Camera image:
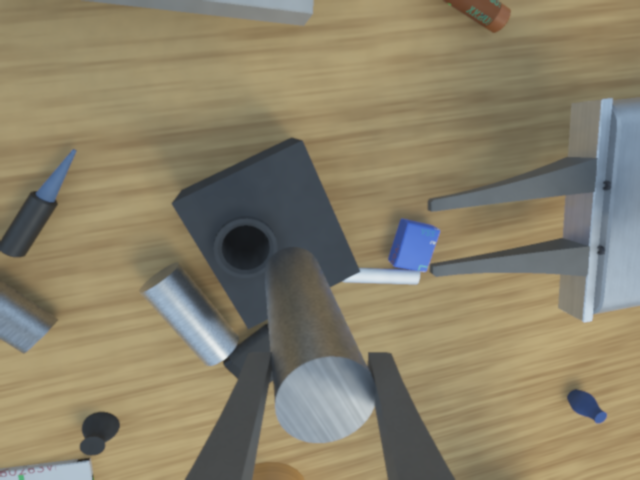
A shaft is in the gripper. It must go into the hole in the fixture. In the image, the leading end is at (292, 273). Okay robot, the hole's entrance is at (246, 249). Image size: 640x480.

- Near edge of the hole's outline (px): (240, 226)
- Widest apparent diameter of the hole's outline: 49 px
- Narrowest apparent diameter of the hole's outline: 45 px
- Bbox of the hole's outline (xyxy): [221, 226, 270, 271]
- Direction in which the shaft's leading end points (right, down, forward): [-0.17, -0.29, 0.94]
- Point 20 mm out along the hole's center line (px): (247, 263)
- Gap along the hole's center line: 38.8 mm
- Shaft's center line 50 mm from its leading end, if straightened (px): (317, 338)
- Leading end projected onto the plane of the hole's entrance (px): (281, 244)
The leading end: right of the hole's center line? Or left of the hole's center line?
Right
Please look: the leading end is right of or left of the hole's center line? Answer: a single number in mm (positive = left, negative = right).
-17.7
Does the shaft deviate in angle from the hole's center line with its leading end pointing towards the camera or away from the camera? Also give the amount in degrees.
Away, 1°
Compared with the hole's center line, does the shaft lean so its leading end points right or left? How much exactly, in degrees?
Right, 2°
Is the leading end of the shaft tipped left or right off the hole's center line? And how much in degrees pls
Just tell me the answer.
Right, 2°
